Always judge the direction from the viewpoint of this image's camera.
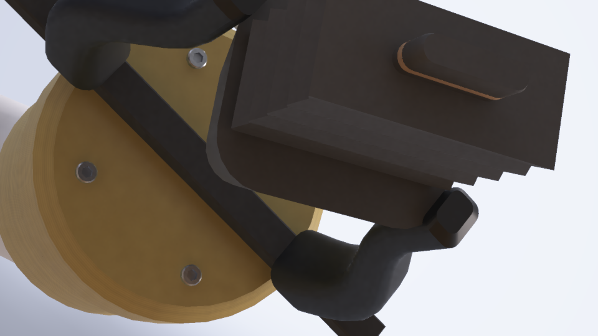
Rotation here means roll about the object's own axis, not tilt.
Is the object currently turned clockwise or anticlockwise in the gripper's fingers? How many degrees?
Anticlockwise, 30.8 deg
